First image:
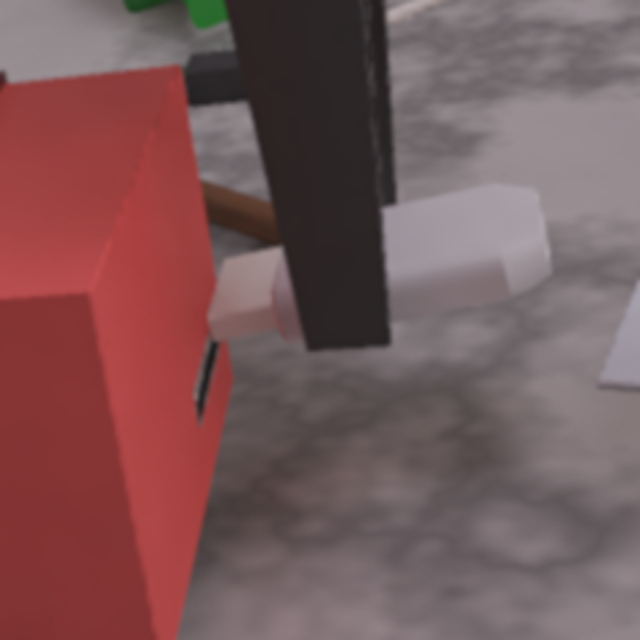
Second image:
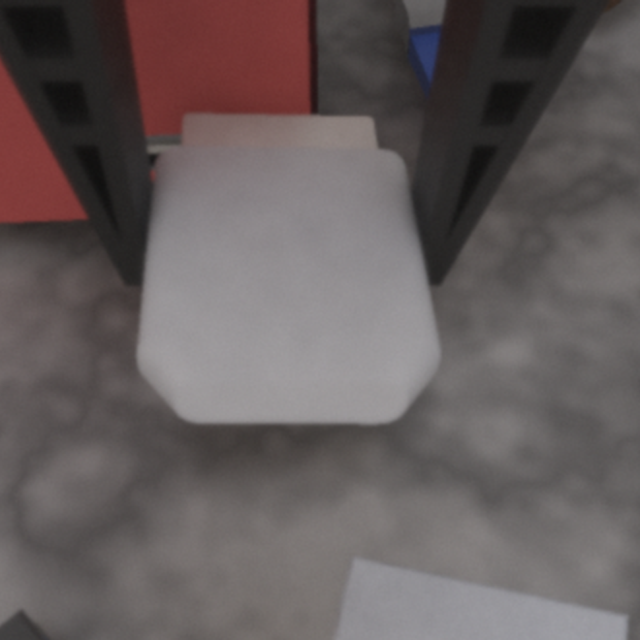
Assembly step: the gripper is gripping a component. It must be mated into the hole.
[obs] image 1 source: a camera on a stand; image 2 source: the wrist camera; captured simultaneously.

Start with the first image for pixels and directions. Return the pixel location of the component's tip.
(218, 299)
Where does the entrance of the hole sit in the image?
(207, 365)
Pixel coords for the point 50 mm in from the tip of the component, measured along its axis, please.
(536, 231)
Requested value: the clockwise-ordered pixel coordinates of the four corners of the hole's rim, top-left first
(215, 311), (220, 338), (199, 424), (194, 396)
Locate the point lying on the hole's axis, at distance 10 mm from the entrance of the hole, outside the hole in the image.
(272, 361)
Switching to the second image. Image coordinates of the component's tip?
(278, 127)
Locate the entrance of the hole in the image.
(181, 152)
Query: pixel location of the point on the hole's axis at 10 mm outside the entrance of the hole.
(177, 202)
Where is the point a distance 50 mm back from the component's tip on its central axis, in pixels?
(290, 395)
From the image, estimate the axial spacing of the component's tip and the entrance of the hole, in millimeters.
0.6 mm
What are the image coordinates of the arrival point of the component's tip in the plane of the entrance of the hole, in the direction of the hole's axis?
(278, 124)
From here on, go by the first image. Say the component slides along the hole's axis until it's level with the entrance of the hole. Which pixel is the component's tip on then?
(214, 299)
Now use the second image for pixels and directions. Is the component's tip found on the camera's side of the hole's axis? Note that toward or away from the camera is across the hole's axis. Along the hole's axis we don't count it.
Yes
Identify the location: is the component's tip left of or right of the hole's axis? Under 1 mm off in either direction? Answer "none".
Right
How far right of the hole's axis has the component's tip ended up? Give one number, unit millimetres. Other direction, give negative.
14.0
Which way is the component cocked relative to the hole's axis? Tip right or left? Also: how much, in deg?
Left, 0.7 degrees
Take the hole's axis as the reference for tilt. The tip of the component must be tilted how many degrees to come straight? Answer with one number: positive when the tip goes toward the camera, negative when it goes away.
+8.0°
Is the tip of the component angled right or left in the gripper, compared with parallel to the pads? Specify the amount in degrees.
Left, 1.3 degrees
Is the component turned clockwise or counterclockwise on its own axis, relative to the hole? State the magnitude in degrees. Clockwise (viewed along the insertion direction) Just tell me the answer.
Clockwise, 5.2 degrees
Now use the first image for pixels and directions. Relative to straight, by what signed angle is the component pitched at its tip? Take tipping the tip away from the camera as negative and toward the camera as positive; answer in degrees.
-2.0°
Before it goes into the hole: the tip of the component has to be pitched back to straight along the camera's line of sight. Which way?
Toward the lens
